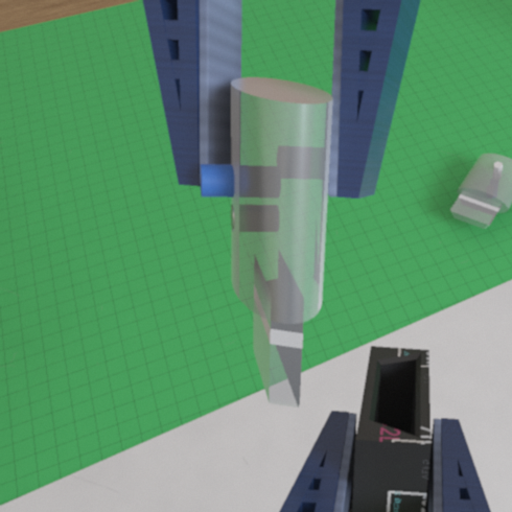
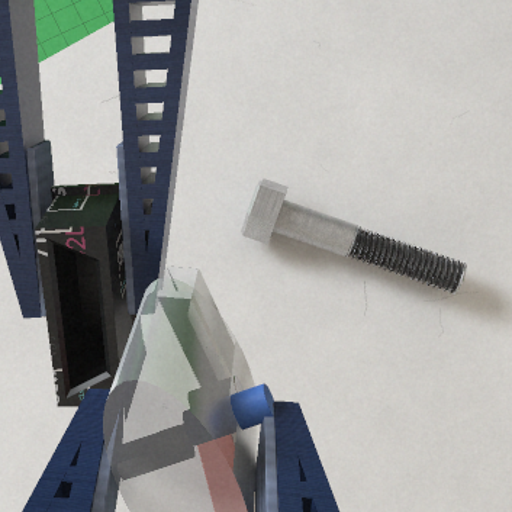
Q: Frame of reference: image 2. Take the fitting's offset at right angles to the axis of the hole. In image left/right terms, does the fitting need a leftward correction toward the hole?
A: Yes

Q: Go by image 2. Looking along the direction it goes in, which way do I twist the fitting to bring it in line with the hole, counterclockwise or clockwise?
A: Twist it 20° clockwise.

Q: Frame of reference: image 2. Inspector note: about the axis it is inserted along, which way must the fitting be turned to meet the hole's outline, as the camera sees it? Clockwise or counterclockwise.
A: clockwise

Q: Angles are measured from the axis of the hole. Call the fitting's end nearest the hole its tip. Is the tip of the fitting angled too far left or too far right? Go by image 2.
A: Too far right

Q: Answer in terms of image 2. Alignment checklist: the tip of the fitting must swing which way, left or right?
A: left

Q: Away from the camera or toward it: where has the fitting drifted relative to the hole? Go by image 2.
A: Toward it

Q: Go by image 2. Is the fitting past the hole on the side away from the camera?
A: No

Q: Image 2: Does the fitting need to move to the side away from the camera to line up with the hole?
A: Yes
